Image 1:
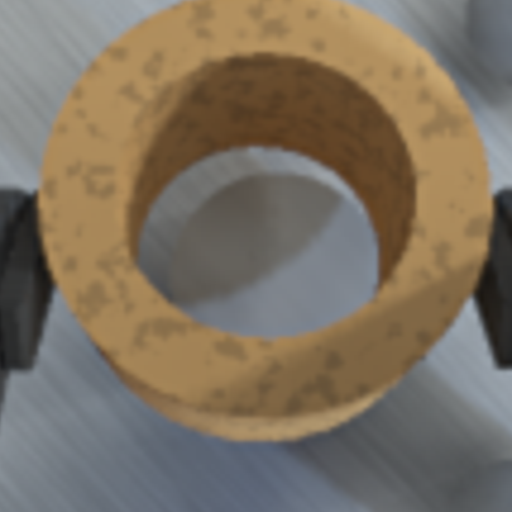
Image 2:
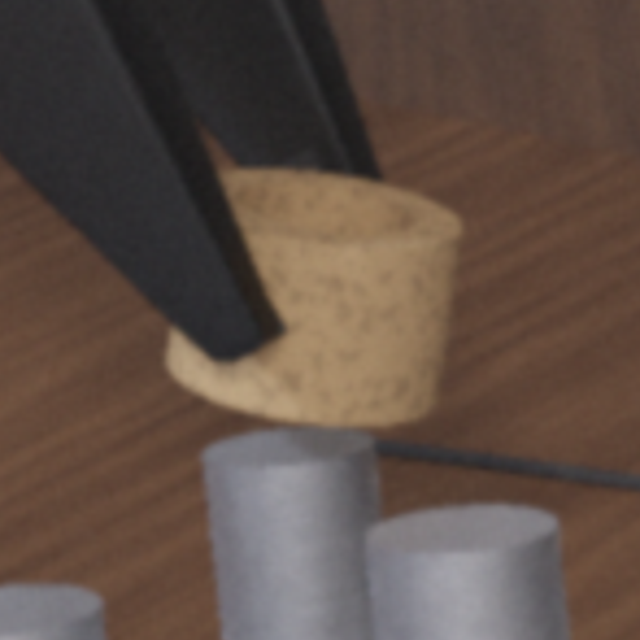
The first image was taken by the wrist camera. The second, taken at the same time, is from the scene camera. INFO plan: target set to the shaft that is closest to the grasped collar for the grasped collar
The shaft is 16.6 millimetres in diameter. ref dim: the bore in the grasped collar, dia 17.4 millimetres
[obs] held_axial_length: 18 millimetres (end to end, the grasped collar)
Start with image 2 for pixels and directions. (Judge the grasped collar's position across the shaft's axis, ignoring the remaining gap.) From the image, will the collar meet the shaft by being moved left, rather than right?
Yes
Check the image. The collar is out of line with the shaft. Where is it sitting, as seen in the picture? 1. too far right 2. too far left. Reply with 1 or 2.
1
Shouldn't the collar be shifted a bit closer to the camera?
Yes
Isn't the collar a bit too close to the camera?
No
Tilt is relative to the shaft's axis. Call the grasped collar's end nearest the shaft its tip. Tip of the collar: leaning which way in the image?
Left
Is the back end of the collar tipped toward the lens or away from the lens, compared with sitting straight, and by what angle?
Toward the lens, 6°
